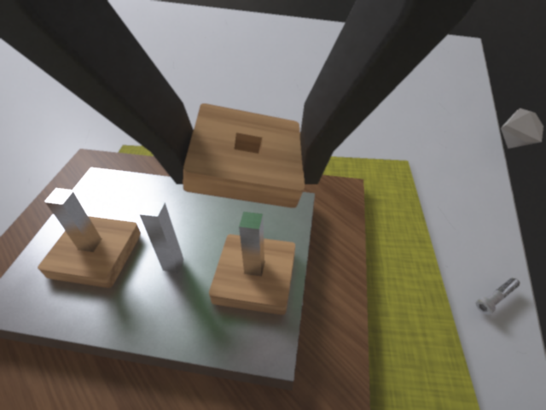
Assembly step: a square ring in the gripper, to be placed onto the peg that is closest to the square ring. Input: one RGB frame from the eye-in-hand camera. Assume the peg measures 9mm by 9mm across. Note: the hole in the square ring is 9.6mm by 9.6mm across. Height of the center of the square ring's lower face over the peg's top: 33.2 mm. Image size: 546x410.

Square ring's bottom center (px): [244, 162]
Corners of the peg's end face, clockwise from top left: [243, 211], [263, 213], [259, 229], [238, 226]
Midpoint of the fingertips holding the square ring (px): [247, 161]
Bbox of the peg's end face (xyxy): [238, 211, 263, 229]
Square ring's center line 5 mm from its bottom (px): [246, 152]
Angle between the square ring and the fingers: 23°
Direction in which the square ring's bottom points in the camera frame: [-0.22, 0.65, 0.72]
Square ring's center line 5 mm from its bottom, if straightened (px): [243, 151]
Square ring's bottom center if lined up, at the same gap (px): [247, 161]
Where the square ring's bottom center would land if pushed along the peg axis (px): [249, 221]
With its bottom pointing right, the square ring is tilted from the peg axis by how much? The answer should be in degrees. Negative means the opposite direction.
-12
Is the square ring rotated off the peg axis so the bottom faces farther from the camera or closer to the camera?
Farther
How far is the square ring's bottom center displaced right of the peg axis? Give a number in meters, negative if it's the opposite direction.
-0.001
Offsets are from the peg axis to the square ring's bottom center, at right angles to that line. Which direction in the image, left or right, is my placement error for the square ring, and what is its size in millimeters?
Left, 1 mm
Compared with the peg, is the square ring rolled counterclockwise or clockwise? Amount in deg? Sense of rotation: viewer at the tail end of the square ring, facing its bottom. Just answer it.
Counterclockwise, 9°
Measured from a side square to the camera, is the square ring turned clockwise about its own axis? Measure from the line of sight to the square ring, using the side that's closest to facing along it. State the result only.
No
